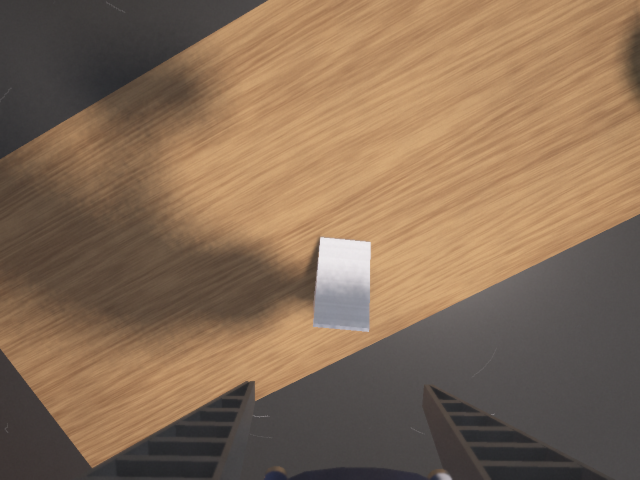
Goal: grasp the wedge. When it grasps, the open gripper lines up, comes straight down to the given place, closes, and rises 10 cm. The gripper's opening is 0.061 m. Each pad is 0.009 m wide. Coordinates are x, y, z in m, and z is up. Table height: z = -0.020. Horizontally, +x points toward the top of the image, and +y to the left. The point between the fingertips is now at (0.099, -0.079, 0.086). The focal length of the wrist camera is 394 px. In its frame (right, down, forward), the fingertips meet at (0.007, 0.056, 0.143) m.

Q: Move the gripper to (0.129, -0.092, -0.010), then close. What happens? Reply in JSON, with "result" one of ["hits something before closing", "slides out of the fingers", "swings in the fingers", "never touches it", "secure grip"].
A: {"result": "slides out of the fingers"}

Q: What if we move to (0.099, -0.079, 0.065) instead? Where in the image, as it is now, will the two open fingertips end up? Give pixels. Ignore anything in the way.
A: (262, 362) and (410, 365)

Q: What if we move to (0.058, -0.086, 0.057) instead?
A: (281, 435) and (415, 438)

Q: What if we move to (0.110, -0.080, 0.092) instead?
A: (254, 374) and (432, 377)

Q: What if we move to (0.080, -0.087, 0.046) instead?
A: (284, 377) and (413, 380)

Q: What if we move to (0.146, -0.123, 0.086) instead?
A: (378, 268) and (557, 272)

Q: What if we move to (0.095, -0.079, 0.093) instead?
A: (252, 415) and (427, 418)

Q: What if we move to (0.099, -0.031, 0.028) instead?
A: (176, 325) and (297, 327)
